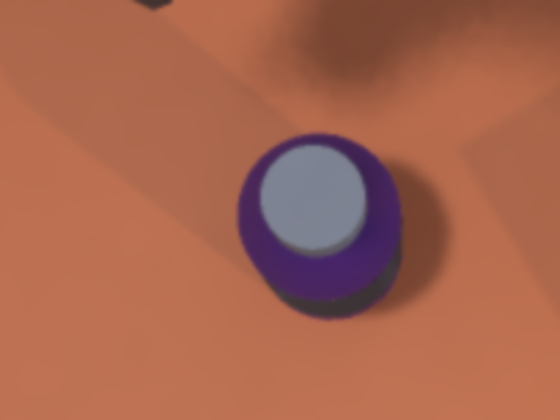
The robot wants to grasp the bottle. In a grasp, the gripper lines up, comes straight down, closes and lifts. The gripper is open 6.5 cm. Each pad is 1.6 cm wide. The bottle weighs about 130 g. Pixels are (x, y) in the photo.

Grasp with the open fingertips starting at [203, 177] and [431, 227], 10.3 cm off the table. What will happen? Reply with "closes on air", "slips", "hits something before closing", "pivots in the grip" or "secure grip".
secure grip
